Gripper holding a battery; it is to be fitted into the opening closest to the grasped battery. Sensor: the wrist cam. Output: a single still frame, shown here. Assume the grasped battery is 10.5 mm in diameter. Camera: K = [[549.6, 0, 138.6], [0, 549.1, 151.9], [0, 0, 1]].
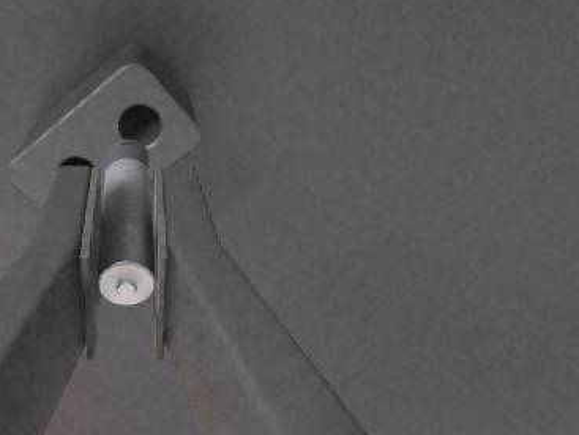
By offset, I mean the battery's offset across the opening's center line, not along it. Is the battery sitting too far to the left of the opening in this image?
Yes
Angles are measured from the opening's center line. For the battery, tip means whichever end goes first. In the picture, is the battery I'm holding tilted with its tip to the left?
Yes
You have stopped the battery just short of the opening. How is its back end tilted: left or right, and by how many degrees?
Right, 3°
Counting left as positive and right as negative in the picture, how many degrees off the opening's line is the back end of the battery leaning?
-3°
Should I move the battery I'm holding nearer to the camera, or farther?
I should move it farther.
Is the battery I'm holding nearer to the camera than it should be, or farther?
It's nearer than it should be.
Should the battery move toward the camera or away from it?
away
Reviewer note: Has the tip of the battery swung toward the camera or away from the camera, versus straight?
The tip has swung 9° toward the camera.
